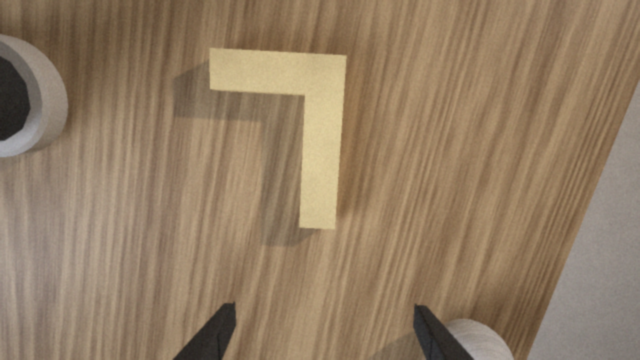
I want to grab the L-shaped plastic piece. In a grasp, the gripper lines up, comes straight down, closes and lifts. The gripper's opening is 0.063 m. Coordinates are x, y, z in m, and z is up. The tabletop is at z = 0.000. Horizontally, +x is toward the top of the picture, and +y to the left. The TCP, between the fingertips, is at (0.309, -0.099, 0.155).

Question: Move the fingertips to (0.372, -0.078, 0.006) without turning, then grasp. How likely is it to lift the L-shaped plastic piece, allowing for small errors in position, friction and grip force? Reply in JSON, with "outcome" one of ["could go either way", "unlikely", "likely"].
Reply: {"outcome": "could go either way"}

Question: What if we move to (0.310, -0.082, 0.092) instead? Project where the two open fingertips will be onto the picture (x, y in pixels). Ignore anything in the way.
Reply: (236, 241) and (351, 242)

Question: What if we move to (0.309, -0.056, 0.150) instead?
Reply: (126, 303) and (294, 304)

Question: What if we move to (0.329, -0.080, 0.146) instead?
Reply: (189, 250) and (359, 251)

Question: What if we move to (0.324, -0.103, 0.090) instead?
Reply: (274, 216) and (391, 217)
